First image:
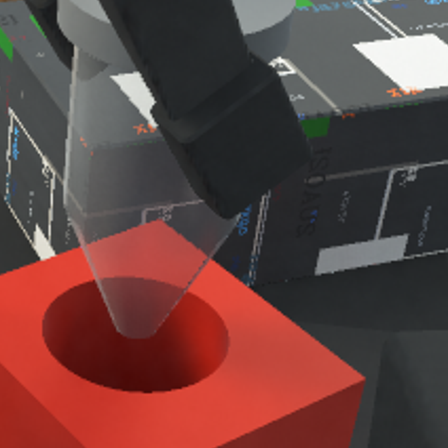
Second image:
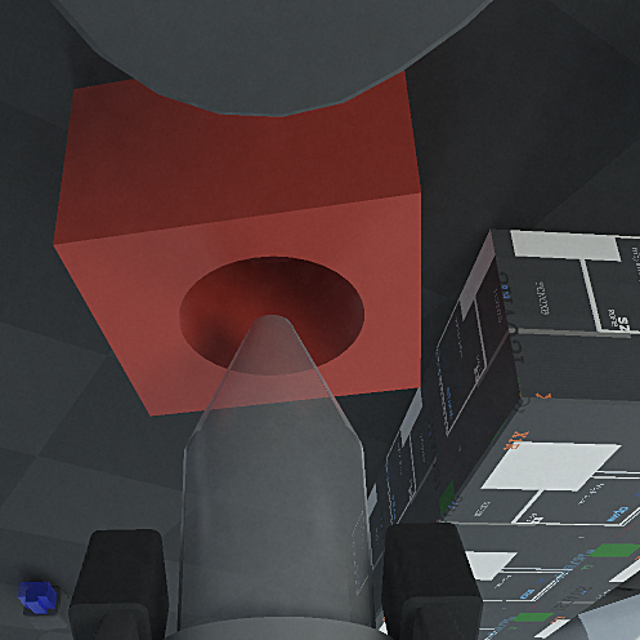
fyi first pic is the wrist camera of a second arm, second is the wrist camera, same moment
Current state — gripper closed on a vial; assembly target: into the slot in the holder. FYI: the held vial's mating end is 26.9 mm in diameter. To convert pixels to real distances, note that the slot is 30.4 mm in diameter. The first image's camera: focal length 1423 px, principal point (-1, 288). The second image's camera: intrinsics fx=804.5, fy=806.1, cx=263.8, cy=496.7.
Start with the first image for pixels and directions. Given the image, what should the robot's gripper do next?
It's lined up and straight, so guide it straight in.

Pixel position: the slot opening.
(135, 331)

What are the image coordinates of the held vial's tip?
(135, 326)

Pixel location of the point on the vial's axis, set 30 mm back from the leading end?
(155, 168)

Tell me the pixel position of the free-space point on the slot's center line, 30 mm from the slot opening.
(153, 175)

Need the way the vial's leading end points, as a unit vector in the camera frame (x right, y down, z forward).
[-0.04, 0.80, 0.60]

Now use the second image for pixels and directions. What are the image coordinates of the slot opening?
(271, 322)

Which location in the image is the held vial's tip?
(271, 327)

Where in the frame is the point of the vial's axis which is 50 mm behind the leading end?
(276, 624)

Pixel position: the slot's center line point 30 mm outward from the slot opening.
(275, 485)

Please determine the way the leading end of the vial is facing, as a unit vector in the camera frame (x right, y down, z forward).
[-0.01, -0.90, 0.44]

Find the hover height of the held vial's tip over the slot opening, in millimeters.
1 mm

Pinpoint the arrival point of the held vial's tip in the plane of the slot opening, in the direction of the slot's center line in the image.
(271, 322)

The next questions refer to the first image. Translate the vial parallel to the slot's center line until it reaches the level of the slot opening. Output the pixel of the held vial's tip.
(135, 331)
